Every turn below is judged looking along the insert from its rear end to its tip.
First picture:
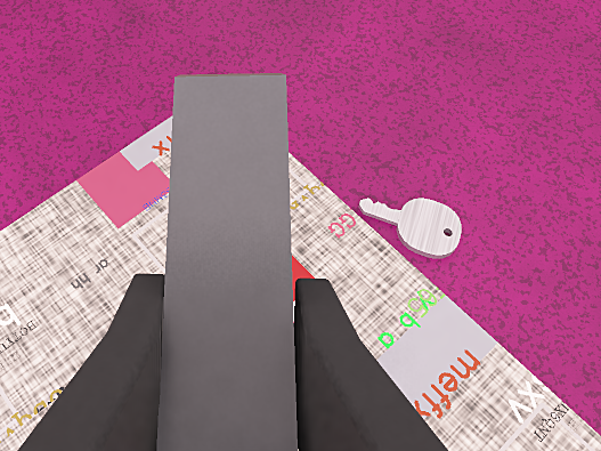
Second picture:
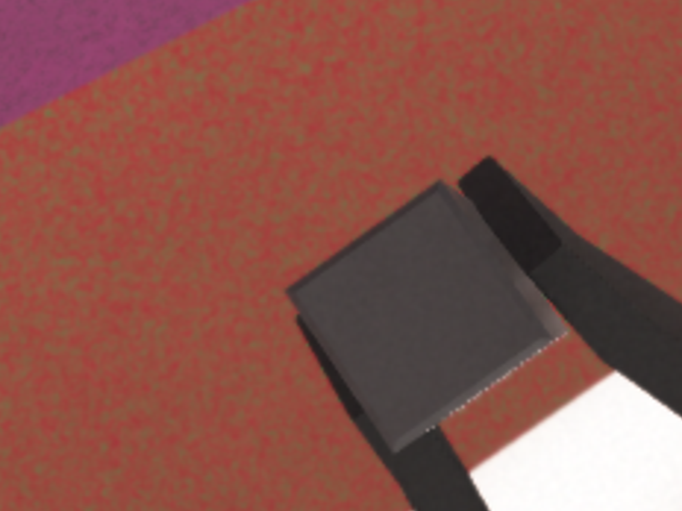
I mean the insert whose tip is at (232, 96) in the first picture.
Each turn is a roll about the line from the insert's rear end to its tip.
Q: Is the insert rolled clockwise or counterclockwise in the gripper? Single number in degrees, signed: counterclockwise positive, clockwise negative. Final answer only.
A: 4
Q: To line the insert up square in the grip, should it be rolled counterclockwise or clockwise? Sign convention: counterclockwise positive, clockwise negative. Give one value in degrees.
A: -4
